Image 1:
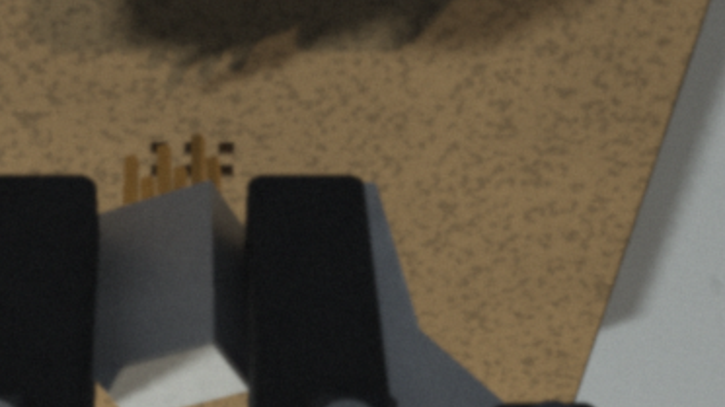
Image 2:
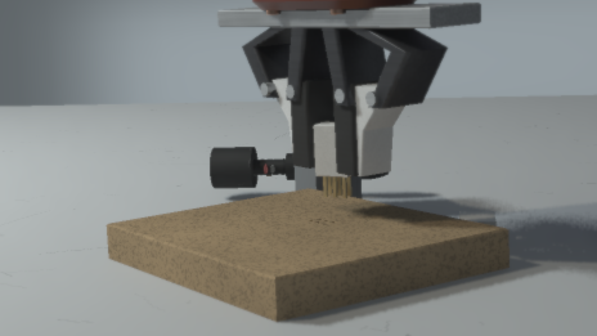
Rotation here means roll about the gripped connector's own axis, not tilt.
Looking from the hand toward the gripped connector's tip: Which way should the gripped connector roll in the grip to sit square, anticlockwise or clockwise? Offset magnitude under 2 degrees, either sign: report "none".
clockwise
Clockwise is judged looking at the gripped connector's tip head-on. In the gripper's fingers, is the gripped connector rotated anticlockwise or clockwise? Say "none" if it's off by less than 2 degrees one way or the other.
clockwise
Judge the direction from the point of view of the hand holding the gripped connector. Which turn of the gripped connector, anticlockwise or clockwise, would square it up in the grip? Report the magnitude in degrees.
clockwise, 25 degrees
